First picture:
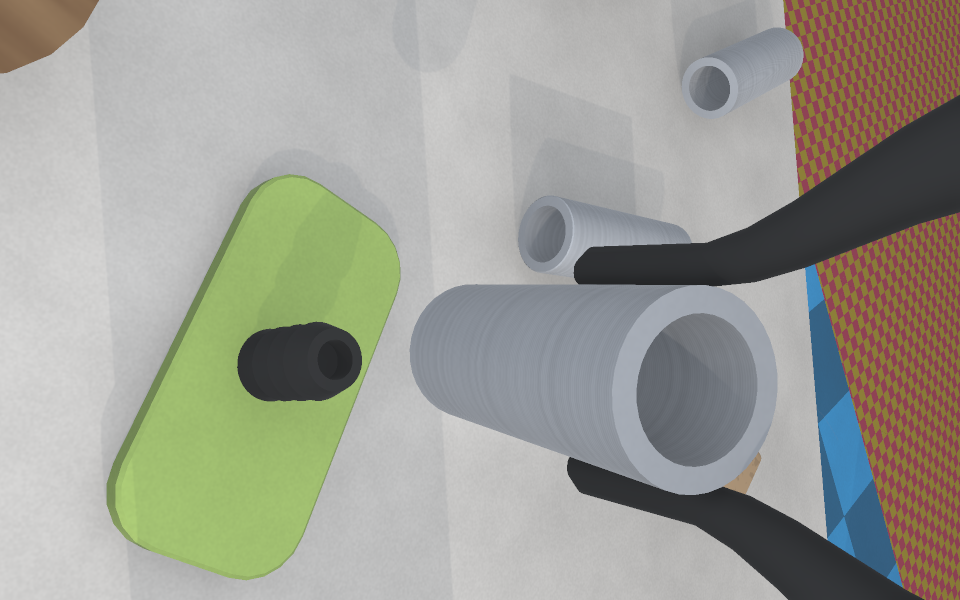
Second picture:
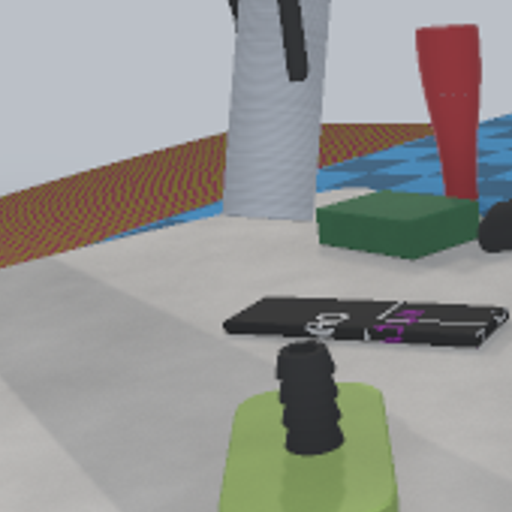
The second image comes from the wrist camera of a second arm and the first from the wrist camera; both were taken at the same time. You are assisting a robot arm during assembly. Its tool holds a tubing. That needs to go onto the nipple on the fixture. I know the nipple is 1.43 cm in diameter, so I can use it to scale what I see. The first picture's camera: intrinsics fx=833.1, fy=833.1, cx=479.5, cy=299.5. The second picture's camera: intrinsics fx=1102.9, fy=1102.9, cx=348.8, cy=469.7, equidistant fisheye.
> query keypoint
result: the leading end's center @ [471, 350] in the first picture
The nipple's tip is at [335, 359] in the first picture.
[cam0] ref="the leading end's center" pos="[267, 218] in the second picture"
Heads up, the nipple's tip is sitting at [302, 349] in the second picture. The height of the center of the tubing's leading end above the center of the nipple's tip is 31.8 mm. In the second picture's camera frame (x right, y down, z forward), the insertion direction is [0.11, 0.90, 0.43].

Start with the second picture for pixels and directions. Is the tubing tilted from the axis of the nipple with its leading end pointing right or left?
left
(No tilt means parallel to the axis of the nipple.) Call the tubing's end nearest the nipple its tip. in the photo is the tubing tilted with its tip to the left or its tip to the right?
left
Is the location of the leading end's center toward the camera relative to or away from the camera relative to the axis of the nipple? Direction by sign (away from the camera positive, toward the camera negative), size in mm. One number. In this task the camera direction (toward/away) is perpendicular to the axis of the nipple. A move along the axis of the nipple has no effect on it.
-1.6
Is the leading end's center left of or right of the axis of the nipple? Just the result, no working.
left
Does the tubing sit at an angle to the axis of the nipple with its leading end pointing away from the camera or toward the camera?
toward
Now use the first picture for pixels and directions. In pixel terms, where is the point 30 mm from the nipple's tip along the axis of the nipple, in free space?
[442, 351]
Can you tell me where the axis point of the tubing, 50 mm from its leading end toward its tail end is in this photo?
[690, 388]
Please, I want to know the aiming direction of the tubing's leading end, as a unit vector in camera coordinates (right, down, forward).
[-0.44, -0.02, 0.90]
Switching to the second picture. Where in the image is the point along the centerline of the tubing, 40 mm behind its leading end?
[281, 39]
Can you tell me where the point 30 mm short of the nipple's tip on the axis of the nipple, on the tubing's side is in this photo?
[286, 222]
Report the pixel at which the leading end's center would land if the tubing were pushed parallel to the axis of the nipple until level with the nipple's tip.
[286, 353]
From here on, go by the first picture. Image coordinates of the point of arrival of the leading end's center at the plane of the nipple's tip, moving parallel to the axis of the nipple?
[355, 359]
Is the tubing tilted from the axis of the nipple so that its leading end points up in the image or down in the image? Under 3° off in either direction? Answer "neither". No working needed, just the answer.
up
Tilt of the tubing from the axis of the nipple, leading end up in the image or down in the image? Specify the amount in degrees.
up, 6°
